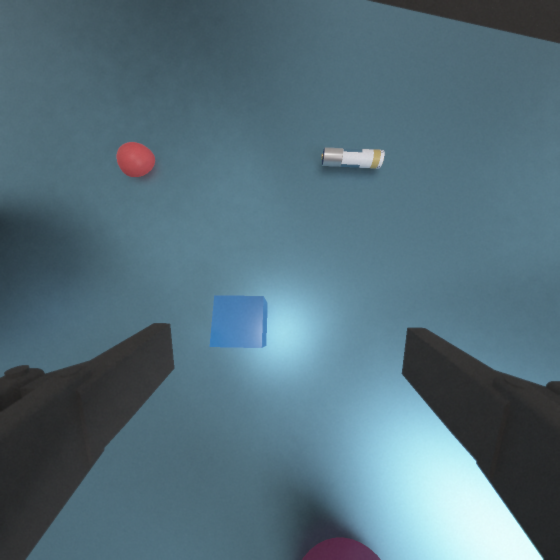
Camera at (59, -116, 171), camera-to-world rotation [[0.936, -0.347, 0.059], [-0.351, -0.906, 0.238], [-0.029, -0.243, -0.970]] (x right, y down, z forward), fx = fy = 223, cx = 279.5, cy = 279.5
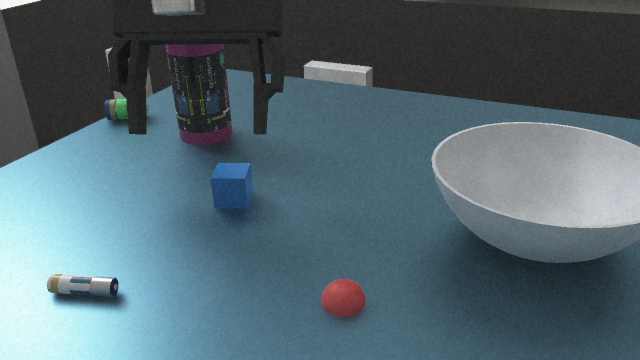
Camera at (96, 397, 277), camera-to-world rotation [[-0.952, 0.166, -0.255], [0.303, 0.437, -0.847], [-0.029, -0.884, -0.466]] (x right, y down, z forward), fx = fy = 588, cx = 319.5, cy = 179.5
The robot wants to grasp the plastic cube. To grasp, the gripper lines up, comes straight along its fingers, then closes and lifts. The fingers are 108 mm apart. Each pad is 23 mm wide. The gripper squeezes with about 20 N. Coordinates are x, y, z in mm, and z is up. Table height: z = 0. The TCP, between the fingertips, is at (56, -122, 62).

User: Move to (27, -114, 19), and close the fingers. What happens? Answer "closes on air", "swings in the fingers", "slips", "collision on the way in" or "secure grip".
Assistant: secure grip
